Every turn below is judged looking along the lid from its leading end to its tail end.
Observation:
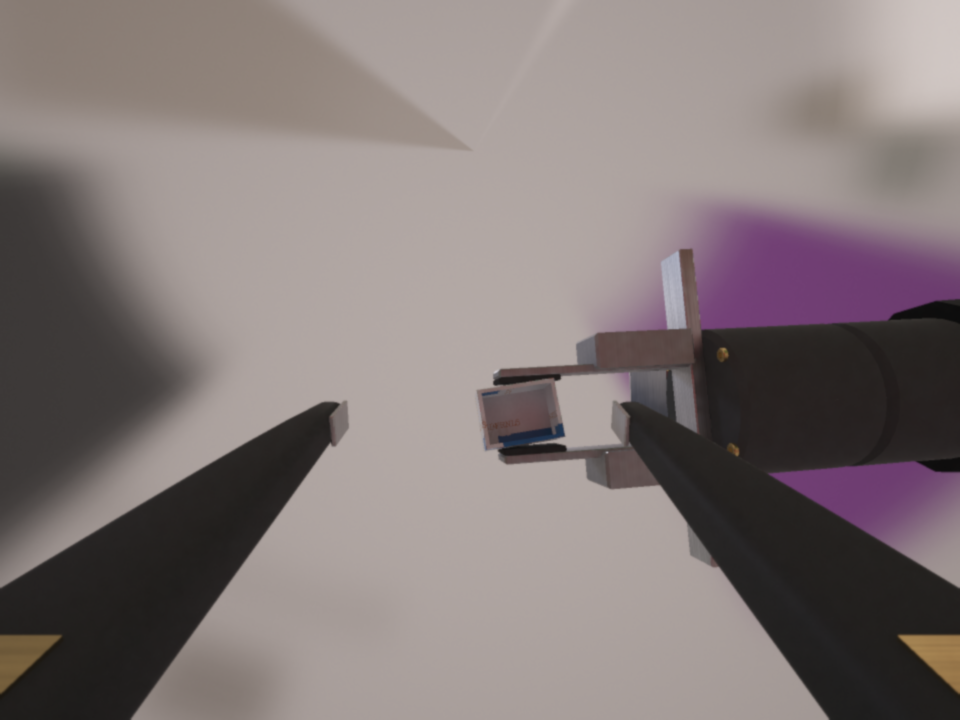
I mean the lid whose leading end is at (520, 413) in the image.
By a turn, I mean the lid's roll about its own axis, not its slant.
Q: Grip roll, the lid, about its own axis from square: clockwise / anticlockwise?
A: Anticlockwise
